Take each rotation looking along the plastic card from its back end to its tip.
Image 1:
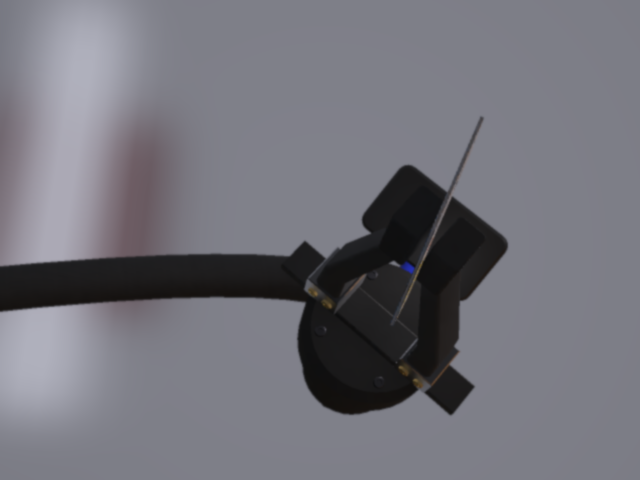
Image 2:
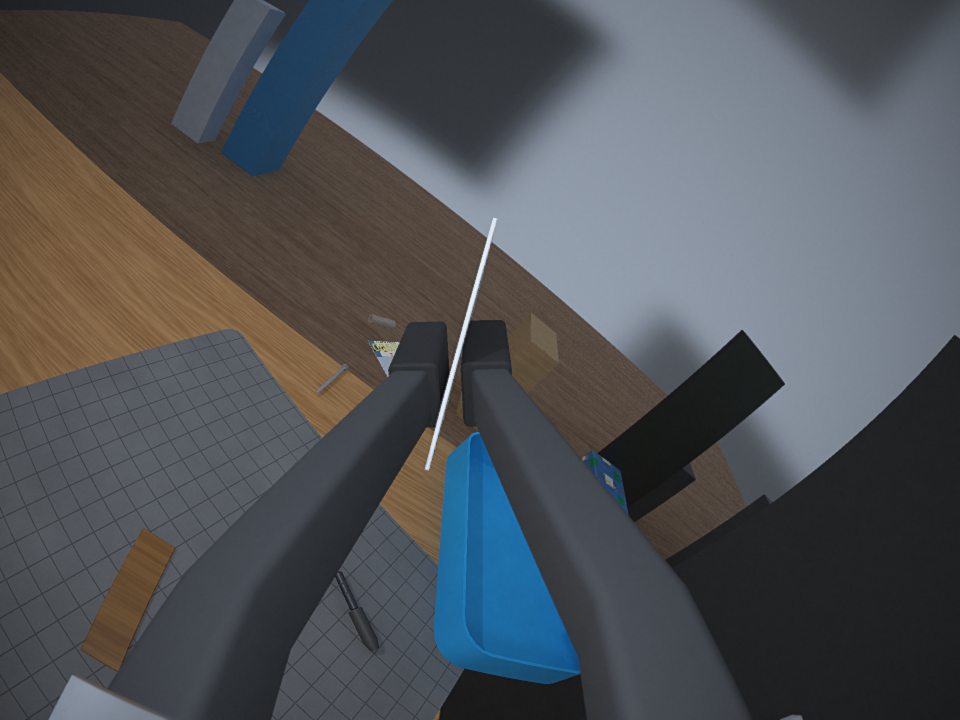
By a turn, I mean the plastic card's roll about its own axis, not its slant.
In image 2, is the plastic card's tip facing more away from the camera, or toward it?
Away

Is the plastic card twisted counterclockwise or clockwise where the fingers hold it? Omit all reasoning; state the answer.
Clockwise

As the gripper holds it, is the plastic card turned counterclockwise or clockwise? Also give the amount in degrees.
17° clockwise
